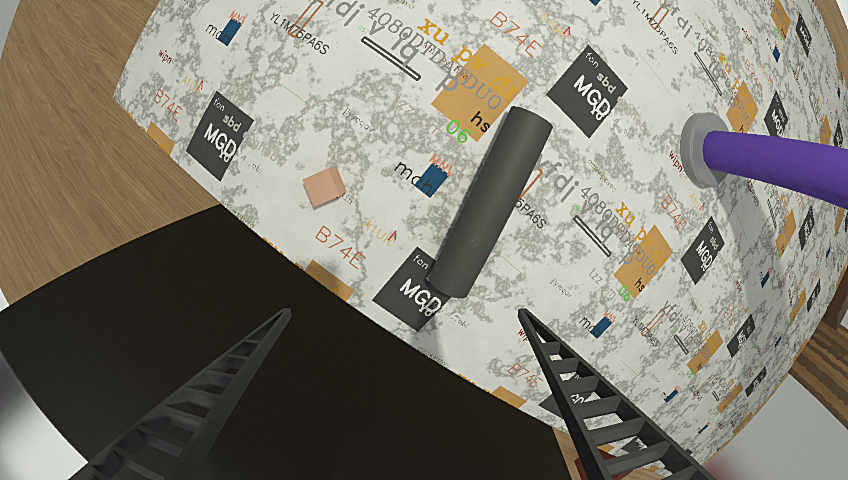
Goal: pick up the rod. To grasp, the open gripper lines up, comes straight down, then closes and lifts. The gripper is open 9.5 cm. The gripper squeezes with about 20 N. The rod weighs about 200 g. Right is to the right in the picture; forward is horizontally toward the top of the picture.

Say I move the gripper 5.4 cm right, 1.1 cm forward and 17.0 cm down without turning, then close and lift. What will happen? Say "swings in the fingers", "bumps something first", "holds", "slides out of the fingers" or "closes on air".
holds

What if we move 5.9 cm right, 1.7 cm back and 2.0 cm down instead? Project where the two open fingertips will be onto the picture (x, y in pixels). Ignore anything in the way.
(429, 326) and (607, 315)

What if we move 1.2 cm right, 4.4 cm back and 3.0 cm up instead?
(317, 437) and (545, 434)

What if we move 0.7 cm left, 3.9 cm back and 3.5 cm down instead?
(313, 339) and (481, 341)

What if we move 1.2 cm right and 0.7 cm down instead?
(322, 305) and (539, 303)
